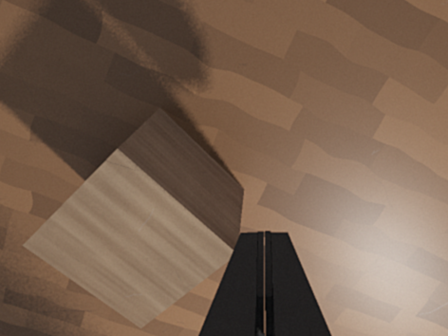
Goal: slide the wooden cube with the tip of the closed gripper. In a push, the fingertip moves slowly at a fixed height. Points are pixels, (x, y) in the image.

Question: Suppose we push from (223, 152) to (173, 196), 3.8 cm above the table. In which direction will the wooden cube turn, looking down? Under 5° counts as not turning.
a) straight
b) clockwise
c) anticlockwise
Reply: a
